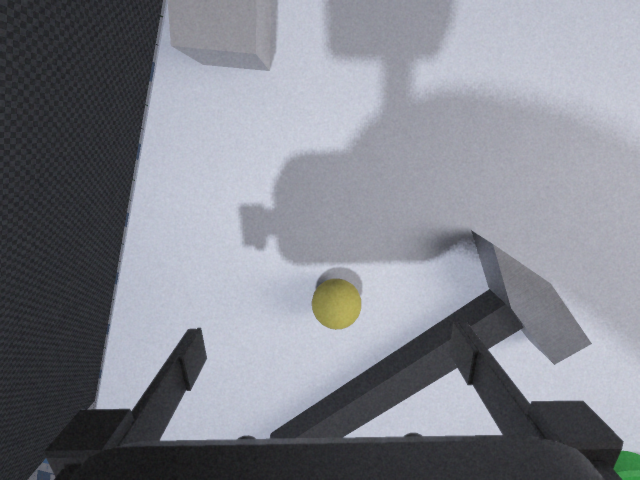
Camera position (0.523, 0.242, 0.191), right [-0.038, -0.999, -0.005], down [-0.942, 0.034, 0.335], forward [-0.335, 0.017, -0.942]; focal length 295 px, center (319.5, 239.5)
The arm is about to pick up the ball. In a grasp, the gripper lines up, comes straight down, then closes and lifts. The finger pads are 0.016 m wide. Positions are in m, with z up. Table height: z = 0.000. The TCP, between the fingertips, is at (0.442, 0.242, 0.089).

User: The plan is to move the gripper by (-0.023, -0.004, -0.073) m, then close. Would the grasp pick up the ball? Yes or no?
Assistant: Yes

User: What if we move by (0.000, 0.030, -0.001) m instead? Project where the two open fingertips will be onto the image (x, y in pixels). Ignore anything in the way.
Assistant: (135, 344) and (378, 338)

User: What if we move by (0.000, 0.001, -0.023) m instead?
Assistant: (220, 312) and (429, 307)

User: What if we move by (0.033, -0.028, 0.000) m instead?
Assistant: (262, 269) and (534, 262)
